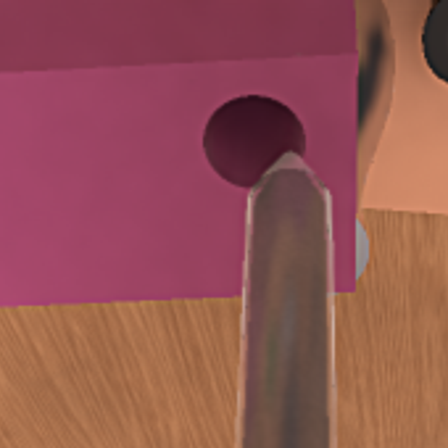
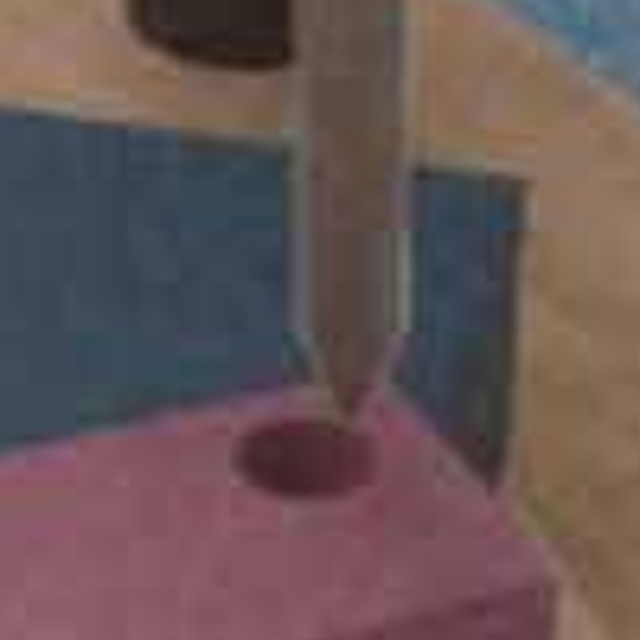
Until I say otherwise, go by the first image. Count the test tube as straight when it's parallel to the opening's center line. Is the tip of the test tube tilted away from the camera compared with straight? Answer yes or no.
yes
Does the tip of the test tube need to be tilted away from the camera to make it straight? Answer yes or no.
no
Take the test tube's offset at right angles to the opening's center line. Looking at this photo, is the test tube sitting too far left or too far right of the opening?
It's sitting too far right.
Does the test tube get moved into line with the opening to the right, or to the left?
left
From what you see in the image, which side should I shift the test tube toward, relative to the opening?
The left
